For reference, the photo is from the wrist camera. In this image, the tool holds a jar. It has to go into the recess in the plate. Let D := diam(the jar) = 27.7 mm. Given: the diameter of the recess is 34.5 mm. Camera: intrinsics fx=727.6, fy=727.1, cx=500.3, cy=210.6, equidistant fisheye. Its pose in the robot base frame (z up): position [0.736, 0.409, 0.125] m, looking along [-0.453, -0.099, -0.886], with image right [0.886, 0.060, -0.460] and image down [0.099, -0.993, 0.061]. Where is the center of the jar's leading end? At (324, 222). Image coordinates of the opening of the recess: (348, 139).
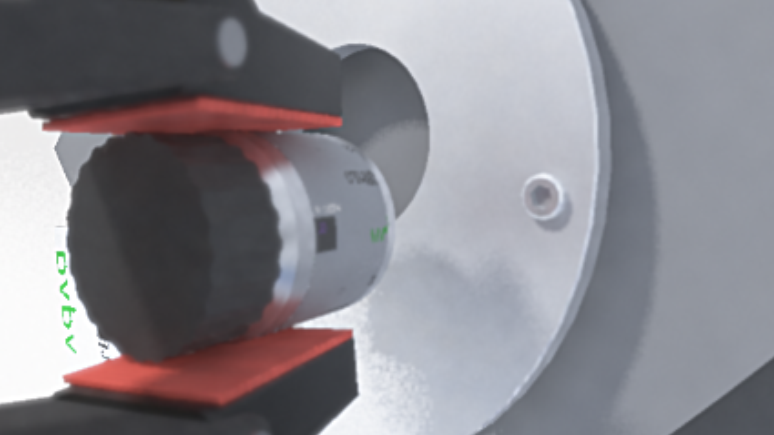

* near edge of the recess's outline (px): (429, 133)
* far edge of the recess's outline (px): (280, 145)
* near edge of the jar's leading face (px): (390, 222)
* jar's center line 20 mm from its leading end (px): (243, 233)
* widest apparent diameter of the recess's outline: 193 px
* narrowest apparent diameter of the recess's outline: 148 px
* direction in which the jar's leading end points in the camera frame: [0.34, -0.06, 0.94]
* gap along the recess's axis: 14.1 mm
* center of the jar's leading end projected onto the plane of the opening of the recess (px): (378, 216)

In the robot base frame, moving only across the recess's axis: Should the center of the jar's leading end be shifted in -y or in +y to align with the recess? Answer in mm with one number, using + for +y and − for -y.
13.0

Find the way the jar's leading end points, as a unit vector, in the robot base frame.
[-0.13, -0.01, -0.99]

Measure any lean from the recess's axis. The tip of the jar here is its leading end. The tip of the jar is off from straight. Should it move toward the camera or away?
toward

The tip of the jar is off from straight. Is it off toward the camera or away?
away

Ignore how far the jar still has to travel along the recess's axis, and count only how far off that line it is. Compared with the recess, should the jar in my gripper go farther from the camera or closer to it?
It should go farther from the camera.

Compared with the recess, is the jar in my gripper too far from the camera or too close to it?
It's too close to the camera.

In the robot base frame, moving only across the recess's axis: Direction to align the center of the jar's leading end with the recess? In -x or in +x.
-x

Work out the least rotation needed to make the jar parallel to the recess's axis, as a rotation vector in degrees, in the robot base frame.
[1, -7, 0]

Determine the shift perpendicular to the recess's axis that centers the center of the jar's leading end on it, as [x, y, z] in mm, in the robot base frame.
[-7.3, 13.0, 0.0]
